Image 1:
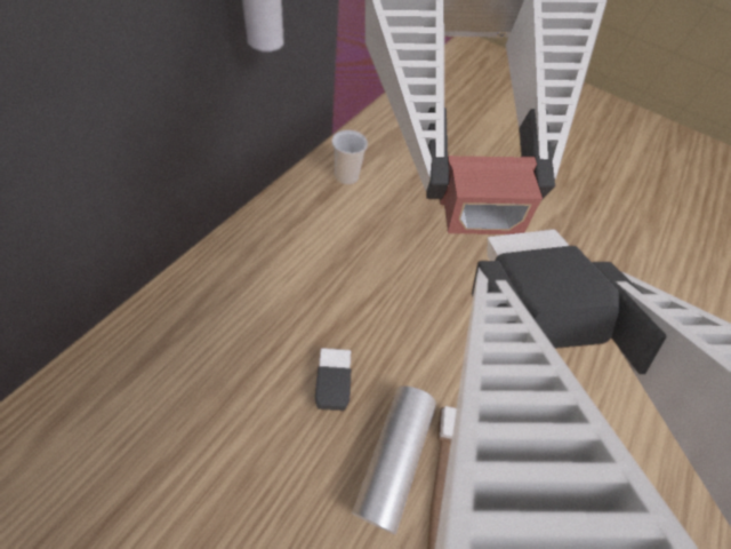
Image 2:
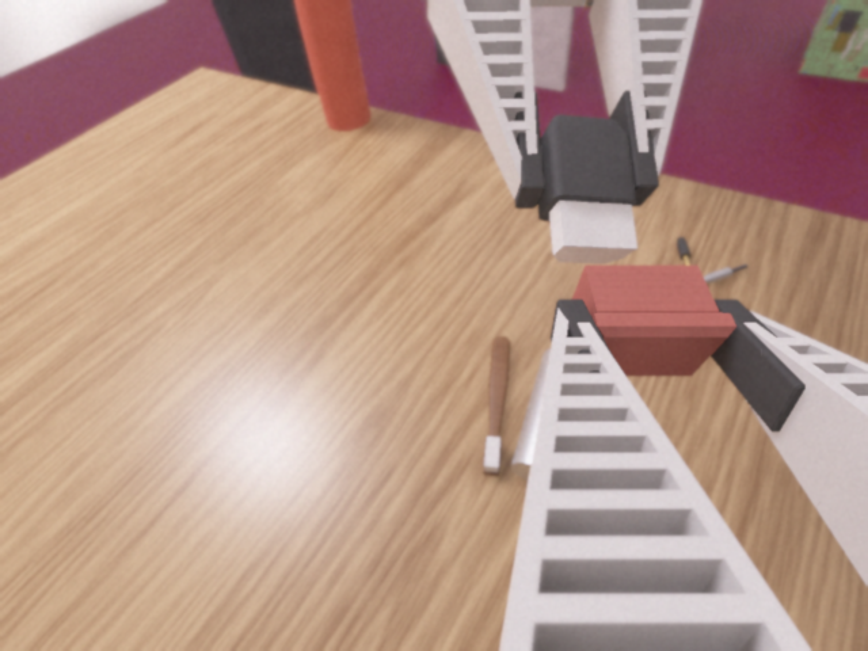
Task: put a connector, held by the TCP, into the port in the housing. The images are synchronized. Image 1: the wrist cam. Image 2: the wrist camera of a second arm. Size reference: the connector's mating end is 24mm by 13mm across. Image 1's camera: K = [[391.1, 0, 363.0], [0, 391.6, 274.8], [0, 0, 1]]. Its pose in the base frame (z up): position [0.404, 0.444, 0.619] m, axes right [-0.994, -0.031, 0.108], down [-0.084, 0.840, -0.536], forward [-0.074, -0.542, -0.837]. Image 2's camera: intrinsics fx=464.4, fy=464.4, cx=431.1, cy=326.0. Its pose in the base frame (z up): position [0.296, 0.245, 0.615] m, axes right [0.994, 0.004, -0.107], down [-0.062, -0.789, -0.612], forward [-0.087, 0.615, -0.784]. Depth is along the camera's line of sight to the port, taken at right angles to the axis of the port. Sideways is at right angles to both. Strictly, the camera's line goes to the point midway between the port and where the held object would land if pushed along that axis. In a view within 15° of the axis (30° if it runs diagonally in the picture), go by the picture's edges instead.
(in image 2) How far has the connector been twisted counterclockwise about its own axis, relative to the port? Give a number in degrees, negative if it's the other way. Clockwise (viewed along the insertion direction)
8
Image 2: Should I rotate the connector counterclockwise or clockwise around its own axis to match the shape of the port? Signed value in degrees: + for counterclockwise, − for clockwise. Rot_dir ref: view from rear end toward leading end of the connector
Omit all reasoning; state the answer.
-8
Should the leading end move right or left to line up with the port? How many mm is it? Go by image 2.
right, 7.6 mm
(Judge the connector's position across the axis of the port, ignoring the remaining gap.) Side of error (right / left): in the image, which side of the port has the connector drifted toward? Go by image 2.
Left
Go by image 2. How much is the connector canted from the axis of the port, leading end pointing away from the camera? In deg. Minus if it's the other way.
20
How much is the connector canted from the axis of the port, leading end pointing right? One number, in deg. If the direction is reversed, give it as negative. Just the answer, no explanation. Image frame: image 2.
-9
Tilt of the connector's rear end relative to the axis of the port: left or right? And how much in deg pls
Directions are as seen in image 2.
right, 9°
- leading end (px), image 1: [519, 248]
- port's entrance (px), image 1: [492, 217]
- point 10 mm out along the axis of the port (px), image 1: [496, 236]
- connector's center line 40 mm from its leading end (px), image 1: [564, 315]
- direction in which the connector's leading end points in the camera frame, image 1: [0.00, -0.54, 0.84]
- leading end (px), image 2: [590, 255]
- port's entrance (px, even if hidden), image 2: [628, 289]
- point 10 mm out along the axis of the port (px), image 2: [620, 264]
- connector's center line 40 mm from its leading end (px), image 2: [578, 145]
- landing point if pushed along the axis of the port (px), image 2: [600, 291]
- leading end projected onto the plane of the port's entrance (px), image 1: [511, 219]
